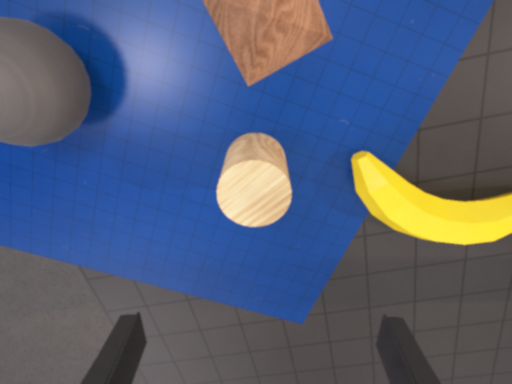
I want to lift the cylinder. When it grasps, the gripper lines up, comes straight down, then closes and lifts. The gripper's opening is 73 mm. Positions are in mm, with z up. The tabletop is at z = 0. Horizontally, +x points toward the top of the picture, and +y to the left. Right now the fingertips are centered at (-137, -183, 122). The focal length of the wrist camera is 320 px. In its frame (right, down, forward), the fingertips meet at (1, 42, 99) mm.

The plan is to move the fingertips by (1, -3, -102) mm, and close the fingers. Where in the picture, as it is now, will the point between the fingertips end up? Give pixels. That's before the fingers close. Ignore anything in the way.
(265, 183)

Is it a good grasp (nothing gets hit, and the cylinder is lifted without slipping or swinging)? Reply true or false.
true
